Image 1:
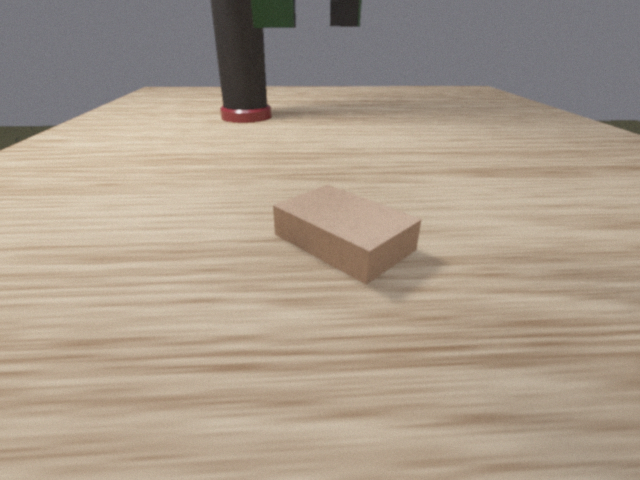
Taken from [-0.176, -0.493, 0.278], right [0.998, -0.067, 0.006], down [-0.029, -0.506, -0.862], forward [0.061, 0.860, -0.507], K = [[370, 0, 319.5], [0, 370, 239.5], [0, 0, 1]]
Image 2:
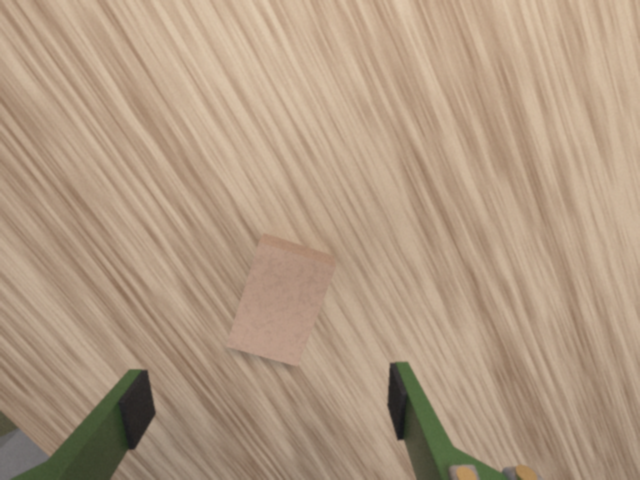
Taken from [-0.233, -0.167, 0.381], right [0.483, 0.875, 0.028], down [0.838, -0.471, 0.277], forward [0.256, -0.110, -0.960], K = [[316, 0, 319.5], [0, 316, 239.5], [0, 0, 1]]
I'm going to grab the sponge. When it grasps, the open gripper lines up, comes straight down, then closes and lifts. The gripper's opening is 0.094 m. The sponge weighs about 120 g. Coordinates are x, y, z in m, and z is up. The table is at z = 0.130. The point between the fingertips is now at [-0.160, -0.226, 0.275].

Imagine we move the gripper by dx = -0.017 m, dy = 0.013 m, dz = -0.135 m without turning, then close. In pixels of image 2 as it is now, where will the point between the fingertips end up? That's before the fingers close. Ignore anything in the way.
[295, 242]

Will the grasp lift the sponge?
No.

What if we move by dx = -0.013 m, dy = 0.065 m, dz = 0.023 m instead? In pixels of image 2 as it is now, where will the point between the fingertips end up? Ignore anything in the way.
[427, 319]

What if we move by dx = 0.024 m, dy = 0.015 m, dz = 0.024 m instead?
[336, 472]
